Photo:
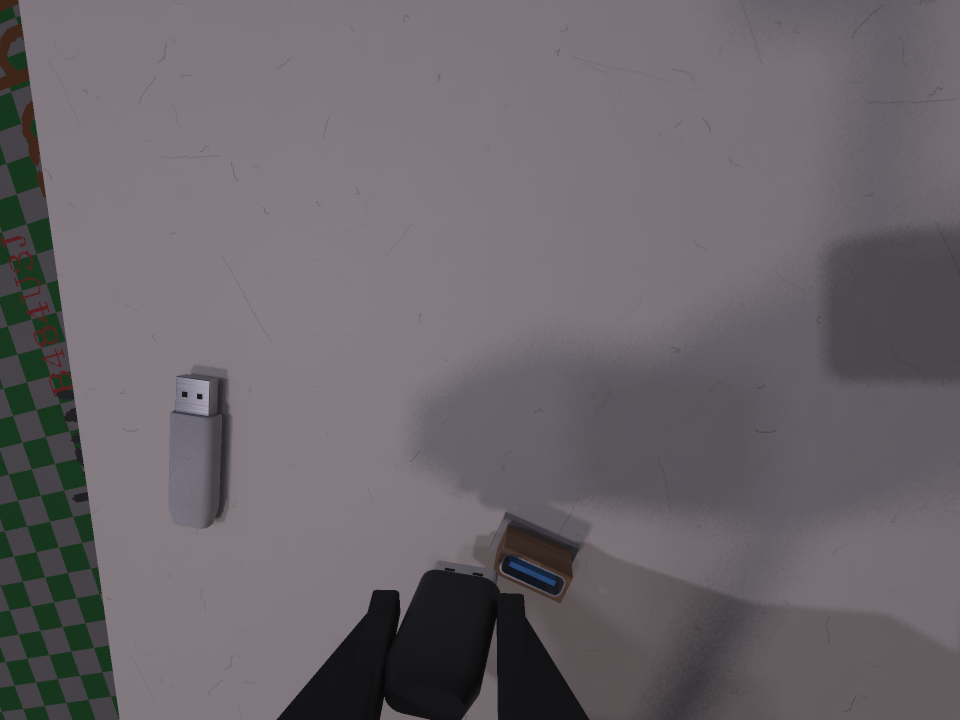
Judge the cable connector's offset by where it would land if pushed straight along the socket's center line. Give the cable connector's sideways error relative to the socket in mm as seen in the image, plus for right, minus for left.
-18 mm
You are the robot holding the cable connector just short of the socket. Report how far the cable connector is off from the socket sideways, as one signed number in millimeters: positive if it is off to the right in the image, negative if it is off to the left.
-18 mm
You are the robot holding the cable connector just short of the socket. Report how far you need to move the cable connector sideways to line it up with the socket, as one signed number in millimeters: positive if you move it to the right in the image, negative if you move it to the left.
+18 mm
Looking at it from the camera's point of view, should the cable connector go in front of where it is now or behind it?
behind
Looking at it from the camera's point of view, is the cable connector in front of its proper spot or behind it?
front
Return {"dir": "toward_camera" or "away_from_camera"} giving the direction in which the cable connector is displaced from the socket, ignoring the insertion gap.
{"dir": "toward_camera"}
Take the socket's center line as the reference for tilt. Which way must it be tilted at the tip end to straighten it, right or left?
left
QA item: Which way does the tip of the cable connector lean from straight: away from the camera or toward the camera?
The tip leans 10° toward the camera.
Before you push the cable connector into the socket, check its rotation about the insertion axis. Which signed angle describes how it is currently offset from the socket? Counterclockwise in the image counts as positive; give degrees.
+19°
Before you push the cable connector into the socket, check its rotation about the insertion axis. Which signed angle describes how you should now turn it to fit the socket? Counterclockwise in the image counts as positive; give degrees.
-19°
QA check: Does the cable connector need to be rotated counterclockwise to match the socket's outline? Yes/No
No
